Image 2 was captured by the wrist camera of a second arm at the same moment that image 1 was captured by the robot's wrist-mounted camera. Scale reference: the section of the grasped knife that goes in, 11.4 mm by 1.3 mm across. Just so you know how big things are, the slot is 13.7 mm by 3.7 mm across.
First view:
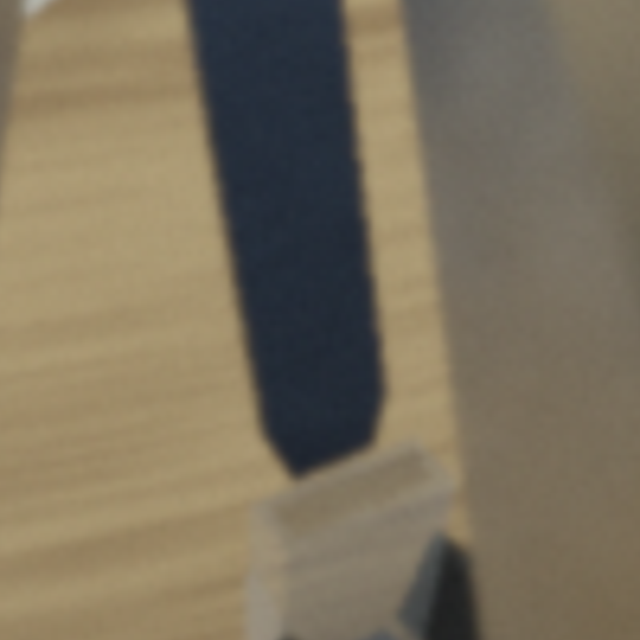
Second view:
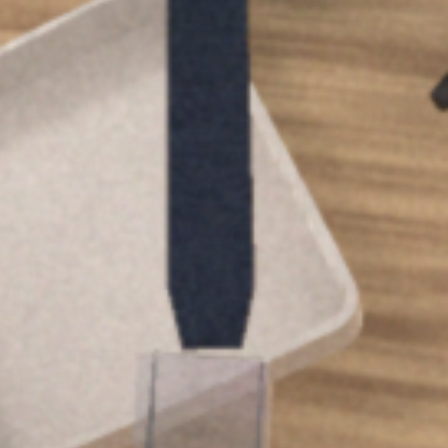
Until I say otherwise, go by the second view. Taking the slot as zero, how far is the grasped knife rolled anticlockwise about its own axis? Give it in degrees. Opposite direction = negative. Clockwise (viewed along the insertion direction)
-1

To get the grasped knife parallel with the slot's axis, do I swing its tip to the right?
no

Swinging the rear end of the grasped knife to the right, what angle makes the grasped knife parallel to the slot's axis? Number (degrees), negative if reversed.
4

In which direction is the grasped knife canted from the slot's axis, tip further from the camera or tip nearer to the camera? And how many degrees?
nearer, 7°

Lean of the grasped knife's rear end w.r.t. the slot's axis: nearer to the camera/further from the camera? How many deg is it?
further, 7°

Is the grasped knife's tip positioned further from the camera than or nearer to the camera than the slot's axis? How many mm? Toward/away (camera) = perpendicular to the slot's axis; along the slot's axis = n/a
further, 3.4 mm

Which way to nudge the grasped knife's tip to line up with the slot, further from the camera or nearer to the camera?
nearer

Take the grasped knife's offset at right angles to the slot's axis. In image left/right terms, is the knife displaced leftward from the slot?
No
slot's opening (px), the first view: [354, 492]
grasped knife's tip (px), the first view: [332, 464]
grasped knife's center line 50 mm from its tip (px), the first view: [275, 72]
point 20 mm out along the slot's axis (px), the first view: [367, 369]
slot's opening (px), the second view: [206, 356]
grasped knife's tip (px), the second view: [212, 349]
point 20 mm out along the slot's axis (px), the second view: [214, 194]
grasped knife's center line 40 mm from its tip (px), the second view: [207, 52]
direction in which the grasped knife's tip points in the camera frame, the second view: [0.02, 0.98, -0.20]
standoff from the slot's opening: 0.5 mm
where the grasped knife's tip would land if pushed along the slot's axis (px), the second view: [211, 353]
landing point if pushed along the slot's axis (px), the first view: [332, 467]
